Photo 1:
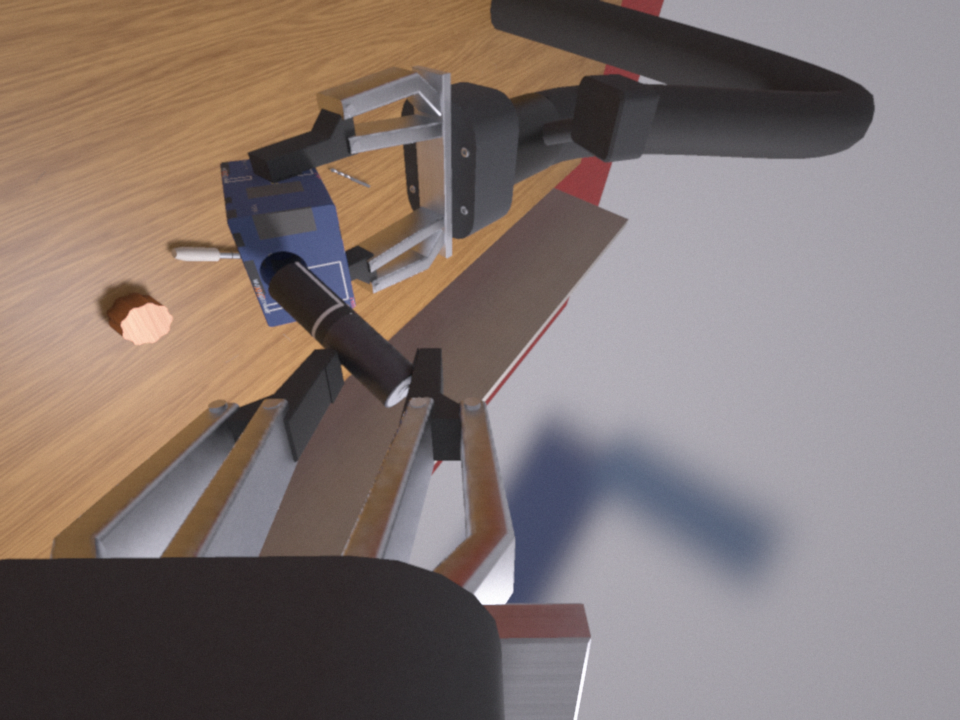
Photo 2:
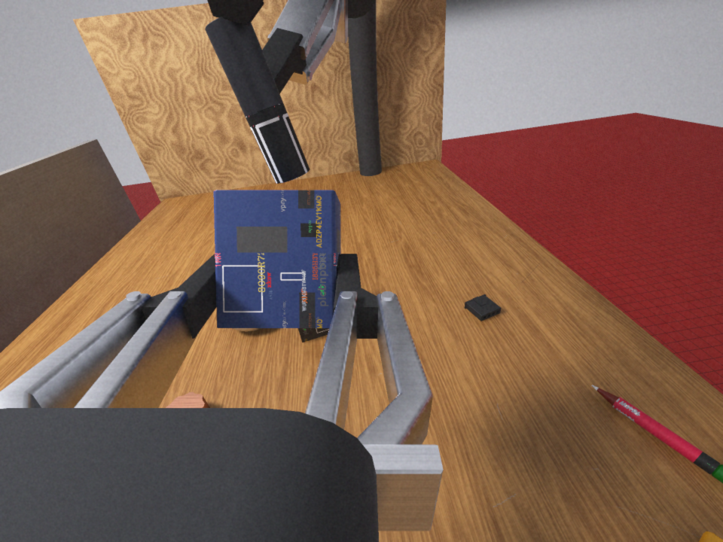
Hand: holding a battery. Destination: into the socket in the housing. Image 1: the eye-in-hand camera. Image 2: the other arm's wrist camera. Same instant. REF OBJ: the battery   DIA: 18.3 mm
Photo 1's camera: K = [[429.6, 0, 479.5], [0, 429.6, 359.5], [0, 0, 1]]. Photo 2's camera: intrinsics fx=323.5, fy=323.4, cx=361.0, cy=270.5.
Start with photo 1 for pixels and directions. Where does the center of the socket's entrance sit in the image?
(284, 271)
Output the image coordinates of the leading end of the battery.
(288, 280)
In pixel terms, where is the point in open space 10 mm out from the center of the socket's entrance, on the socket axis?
(288, 284)
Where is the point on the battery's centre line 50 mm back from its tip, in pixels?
(375, 363)
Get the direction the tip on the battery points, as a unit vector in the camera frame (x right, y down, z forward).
[-0.74, -0.65, 0.18]
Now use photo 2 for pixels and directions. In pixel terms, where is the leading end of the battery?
(293, 176)
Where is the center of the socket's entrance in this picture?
(288, 199)
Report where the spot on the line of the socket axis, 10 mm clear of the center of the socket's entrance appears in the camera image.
(288, 179)
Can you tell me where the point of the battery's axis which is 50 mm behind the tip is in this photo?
(244, 63)
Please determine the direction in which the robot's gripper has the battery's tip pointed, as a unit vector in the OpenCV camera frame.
[0.31, 0.82, 0.47]
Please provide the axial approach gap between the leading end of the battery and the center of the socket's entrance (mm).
11.4 mm
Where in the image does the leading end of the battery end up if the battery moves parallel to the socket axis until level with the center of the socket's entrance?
(293, 199)
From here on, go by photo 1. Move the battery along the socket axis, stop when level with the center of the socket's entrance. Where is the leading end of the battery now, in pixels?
(284, 266)
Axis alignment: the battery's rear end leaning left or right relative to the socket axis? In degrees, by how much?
right, 26 degrees
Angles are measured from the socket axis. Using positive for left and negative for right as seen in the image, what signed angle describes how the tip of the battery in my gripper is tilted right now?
26°
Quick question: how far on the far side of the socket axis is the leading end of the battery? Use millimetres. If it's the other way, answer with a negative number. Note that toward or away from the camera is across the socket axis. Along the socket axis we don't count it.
-2.4
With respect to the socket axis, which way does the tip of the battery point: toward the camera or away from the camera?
toward
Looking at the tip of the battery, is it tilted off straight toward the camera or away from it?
Toward
